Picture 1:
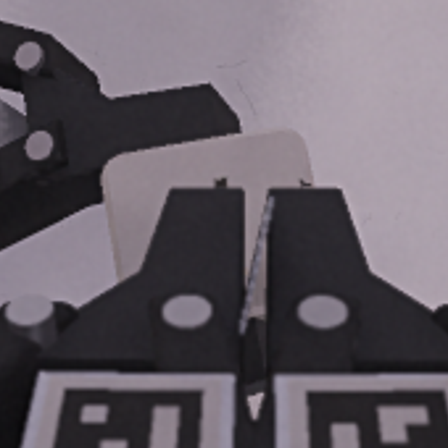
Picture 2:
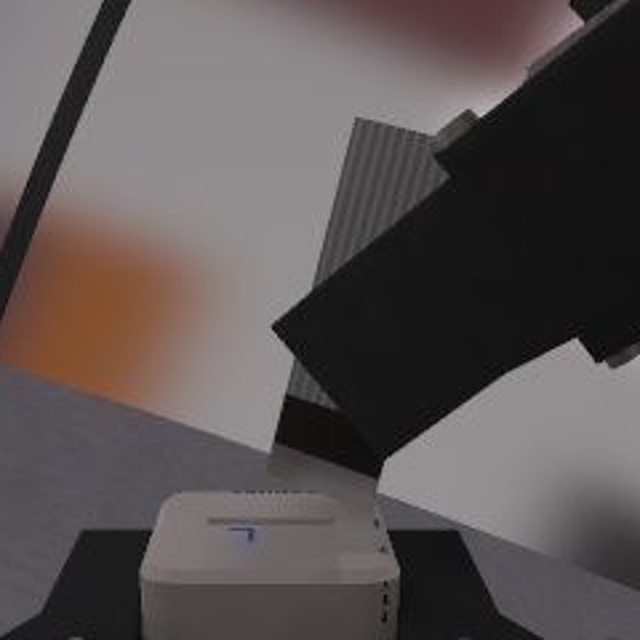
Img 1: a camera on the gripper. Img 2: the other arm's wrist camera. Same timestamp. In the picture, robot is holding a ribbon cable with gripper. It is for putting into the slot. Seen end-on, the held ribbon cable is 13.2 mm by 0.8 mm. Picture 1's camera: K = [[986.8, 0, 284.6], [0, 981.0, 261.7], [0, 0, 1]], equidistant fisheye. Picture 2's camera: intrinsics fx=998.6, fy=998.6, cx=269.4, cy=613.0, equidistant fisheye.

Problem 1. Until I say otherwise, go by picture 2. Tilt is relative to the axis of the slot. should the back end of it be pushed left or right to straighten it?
left

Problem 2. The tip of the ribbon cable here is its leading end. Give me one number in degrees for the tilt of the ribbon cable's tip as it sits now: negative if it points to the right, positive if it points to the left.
+13°

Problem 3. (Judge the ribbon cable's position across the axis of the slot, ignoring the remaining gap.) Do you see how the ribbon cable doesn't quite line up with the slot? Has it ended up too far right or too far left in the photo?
It's ended up too far right.

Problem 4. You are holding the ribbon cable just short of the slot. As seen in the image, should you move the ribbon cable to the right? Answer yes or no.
No

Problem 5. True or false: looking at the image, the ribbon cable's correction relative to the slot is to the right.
False

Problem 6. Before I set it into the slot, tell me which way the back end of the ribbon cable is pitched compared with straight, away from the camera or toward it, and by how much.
Toward the camera by 4°

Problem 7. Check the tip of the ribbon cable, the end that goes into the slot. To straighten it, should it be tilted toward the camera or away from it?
Toward the camera

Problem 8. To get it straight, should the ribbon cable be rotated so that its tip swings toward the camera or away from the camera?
Toward the camera

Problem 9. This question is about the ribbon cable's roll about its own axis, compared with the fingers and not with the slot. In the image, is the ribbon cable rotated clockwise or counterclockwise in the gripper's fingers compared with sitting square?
clockwise

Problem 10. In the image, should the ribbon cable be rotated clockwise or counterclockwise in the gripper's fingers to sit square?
counterclockwise

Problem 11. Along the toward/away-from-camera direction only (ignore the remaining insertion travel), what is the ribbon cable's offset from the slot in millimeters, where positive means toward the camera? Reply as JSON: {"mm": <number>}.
{"mm": -3}

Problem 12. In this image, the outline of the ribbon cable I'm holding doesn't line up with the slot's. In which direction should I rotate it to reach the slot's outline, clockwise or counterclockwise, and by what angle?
Counterclockwise, 23°.
